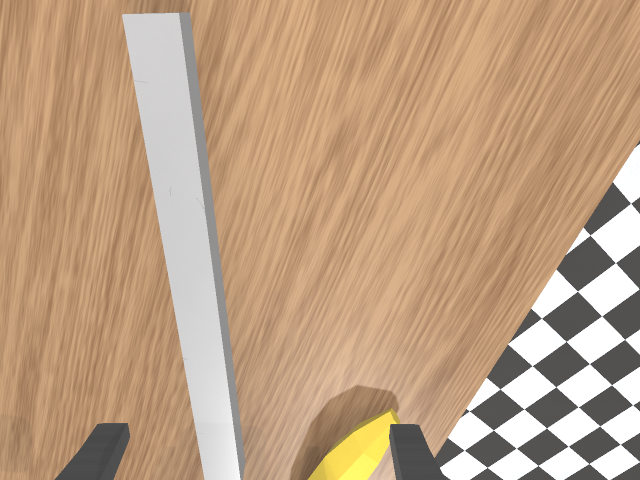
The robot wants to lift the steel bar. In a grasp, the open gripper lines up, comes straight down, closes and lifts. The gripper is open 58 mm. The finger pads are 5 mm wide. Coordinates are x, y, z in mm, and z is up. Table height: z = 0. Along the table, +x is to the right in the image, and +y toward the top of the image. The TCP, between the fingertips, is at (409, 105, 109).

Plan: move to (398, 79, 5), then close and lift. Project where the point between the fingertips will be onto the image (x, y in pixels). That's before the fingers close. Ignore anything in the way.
(259, 288)

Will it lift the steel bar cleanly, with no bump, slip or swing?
No.

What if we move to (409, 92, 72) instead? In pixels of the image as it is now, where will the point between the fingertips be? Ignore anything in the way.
(273, 364)

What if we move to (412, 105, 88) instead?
(278, 366)
